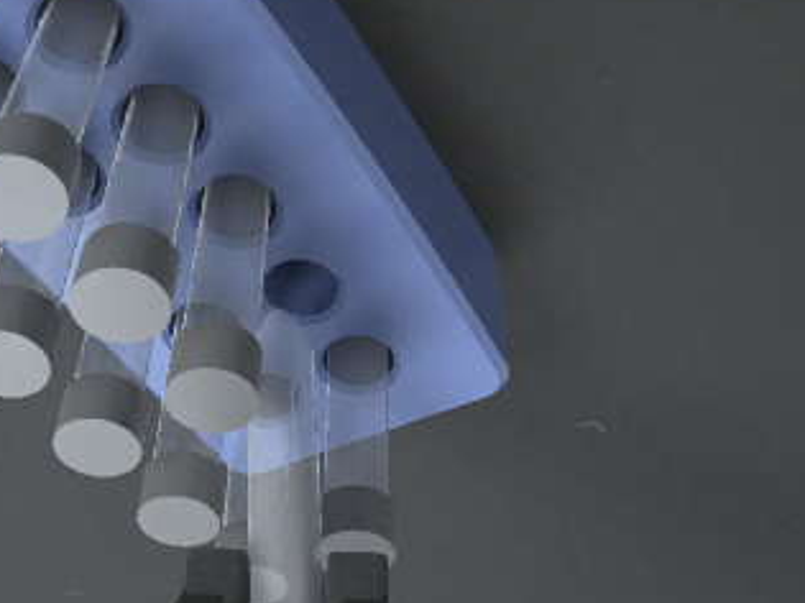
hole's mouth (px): (300, 293)
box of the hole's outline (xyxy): [262, 264, 338, 320]
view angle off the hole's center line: 41.4°
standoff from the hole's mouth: 4.9 mm
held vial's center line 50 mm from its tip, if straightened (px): (257, 577)
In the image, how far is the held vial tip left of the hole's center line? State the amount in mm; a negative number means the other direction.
3.3
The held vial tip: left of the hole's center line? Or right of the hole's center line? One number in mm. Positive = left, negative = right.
3.3
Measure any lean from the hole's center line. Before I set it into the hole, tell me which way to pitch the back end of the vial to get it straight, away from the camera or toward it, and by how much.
Toward the camera by 5.4°
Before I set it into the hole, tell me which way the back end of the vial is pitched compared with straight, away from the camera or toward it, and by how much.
Away from the camera by 5.4°
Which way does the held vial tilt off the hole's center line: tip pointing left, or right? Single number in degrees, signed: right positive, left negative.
-4.6
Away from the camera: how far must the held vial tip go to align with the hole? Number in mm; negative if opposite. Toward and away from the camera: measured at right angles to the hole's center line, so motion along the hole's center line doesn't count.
-0.2
